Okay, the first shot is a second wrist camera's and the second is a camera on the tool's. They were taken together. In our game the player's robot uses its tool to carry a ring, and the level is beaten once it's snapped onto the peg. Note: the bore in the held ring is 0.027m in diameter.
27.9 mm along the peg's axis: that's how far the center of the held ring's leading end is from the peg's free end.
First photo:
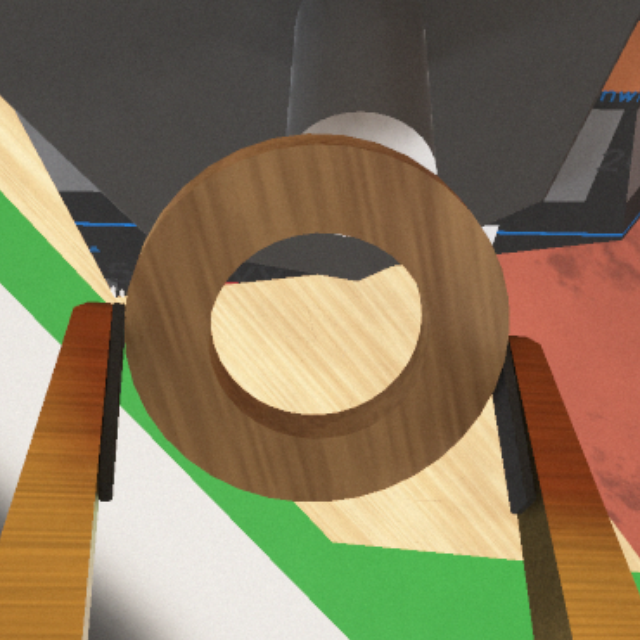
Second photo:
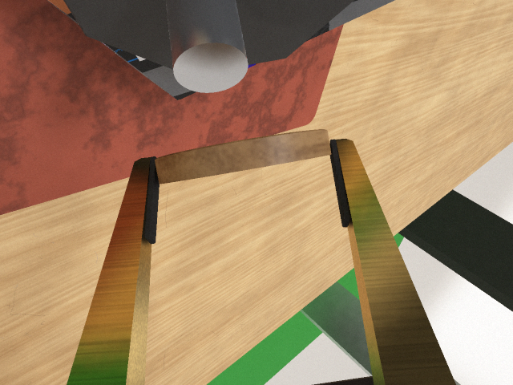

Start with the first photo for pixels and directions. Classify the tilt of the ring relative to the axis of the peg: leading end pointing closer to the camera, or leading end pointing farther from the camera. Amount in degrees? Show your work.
If it were straight, the ring would be seen about 47° from end-on
It's seen about 22° from end-on
Its back end leans 47 - 22 = 25° closer to the camera, so its leading end points farther from the camera
So: Farther, 25°
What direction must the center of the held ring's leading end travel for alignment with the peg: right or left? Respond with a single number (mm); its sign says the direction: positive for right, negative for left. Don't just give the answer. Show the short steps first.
Leading end at [317, 321], peg at [359, 178]
Gap along the axis ≈ 27.9 mm
Pushed straight on, it lands at [322, 181]
Its miss has a component of 36.7 px left
Scale that way ≈ 6.81 px/mm
Offset = 36.7 / 6.81 = 5.4 mm
So: 5.4
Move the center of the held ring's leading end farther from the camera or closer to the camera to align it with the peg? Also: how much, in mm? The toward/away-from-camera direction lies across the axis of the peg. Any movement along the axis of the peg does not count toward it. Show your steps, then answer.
The first photo: leading end at [317, 321], peg at [359, 178]
The second photo: leading end at [241, 145], peg at [211, 69]
Let g be the gap along the axis, d the offset away from the first photo's camera, and s the offset to the right in the first photo
s ≈ -5.4 mm
In the first photo it looks 17.6 mm out along the axis: 0.62 g + 0.79 d + 0.03 s = 17.6
In the second photo it looks 20.4 mm out along the axis: 0.78 g - 0.61 d + 0.17 s = 20.4
Solving: g = 27.8 mm, d = 0.6 mm
So: Closer, 0.6 mm
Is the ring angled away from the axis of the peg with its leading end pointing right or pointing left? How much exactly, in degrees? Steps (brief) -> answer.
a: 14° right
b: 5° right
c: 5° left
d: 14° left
Leading end at [317, 321]
10 mm back along its center line: [322, 353]
If it were straight, that would be at [314, 382]
The difference has a component of 7.8 px right
At about 8.38 px/mm, that's 7.8 / 8.38 = 0.9 mm
Its back end leans asin(0.9 / 10) = 5° that way, so its leading end points left
So: c
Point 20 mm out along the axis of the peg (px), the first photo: [359, 275]
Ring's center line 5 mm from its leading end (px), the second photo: [244, 163]
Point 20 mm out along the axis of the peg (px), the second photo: [219, 126]
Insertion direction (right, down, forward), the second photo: [-0.16, -0.92, 0.37]
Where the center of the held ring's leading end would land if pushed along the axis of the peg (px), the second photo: [227, 63]
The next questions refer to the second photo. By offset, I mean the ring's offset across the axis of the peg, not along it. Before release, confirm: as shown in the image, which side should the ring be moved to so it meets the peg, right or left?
Left
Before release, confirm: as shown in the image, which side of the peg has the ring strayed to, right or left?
Right
